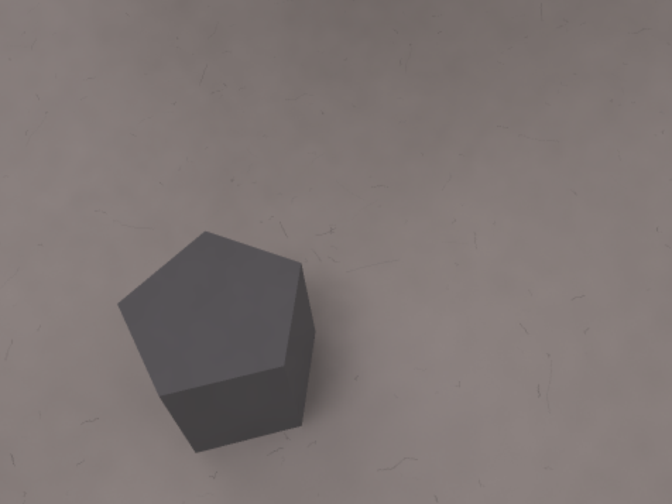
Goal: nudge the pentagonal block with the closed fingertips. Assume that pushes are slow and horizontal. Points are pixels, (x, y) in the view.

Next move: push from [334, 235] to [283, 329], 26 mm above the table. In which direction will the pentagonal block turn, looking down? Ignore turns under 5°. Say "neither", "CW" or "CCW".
CW
